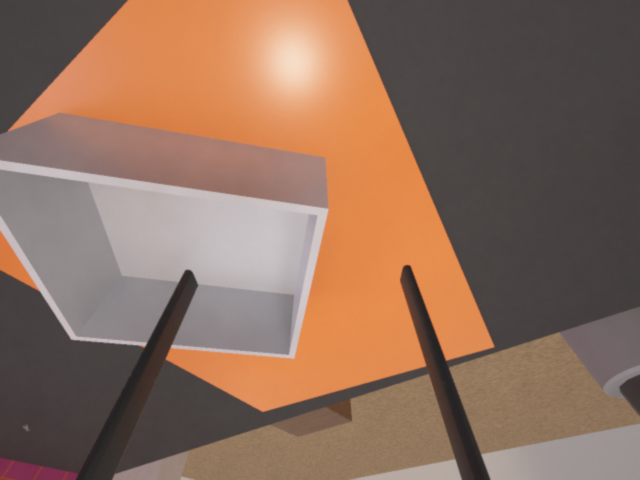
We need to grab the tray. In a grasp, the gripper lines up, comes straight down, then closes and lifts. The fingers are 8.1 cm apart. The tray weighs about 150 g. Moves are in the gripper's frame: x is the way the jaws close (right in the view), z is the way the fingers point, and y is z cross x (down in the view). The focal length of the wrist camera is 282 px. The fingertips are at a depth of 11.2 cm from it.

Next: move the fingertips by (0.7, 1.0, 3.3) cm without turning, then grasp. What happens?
It slips out as the fingers close.
